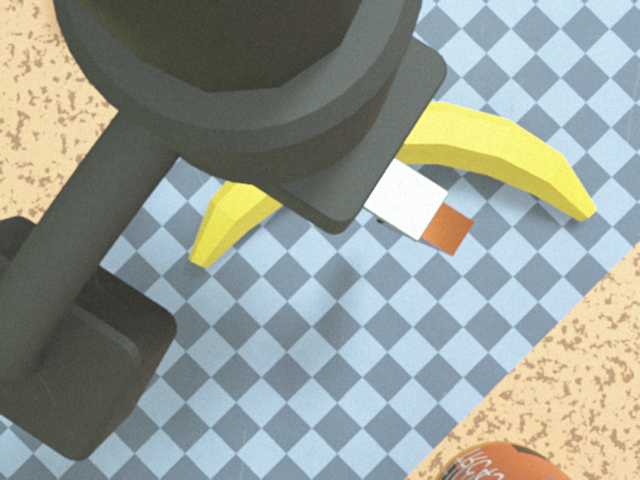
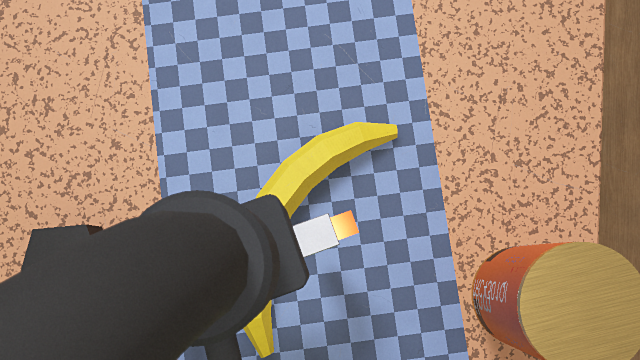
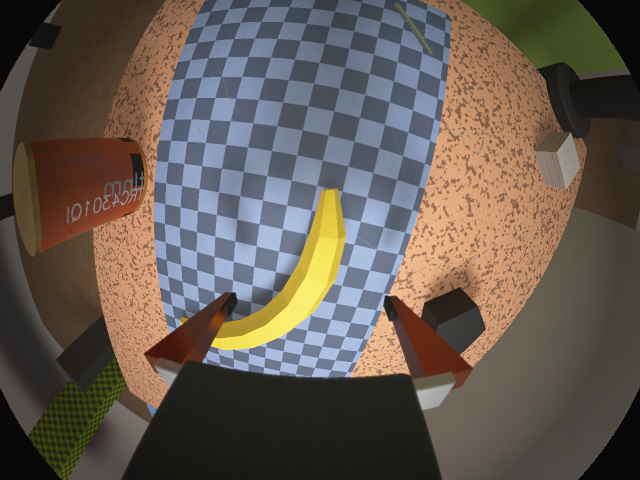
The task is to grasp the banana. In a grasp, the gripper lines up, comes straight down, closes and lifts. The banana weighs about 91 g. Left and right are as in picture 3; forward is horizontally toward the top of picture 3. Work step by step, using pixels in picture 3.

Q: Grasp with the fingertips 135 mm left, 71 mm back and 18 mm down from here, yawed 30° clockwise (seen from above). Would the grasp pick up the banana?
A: Open fingertips: (145, 312) and (221, 360)
Their height above the table: 16 mm
Way in: clear.
Between the pads: nothing. They close 9 mm to the side of it.
Answer: No.
